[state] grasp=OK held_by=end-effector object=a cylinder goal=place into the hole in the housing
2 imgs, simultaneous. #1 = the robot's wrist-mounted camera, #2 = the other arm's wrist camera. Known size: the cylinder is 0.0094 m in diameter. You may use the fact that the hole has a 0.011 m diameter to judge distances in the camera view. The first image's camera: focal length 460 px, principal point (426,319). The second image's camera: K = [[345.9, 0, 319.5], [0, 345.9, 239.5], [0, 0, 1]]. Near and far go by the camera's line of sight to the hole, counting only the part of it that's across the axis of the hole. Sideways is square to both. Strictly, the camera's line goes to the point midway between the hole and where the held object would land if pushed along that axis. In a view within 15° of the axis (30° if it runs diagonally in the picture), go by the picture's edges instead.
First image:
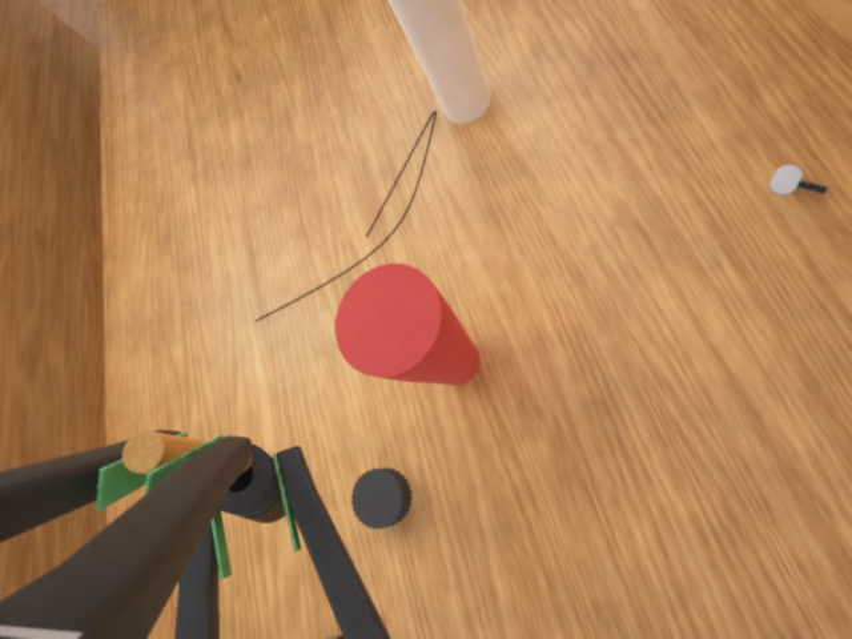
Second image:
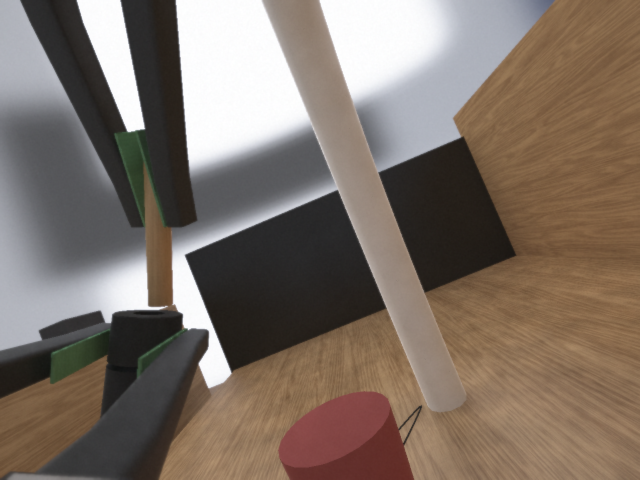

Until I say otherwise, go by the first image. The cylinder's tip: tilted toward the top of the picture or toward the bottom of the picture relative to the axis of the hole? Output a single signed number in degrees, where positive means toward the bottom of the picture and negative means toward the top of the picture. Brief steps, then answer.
Tip at (238,460)
50 mm back along its center line: (170,454)
If it were straight, that would be at (178,422)
The difference has a component of 32.1 px toward the bottom of the picture
At about 4.27 px/mm, that's 32.1 / 4.27 = 7.5 mm
Its back end leans asin(7.5 / 50) = 9° that way, so its tip points toward the top of the picture
Answer: -9

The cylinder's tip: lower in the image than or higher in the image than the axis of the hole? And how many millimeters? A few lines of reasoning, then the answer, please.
Tip at (238,460), hole at (237,476)
Gap along the axis ≈ 2.9 mm
Pushed straight in, it lands at (240,461)
Its miss has a component of 14.4 px toward the top of the picture
Scale that way ≈ 3.04 px/mm
Offset = 14.4 / 3.04 = 4.7 mm
Answer: Higher, 4.7 mm
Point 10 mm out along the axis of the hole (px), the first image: (228,471)
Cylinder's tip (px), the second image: (160,304)
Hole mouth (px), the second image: (149,313)
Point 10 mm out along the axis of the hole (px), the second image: (152,286)
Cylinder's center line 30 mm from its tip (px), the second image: (158,229)
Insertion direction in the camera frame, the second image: [-0.06, 0.99, -0.10]
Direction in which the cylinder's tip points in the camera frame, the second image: [0.00, 1.00, 0.06]
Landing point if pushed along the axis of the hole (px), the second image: (160,312)
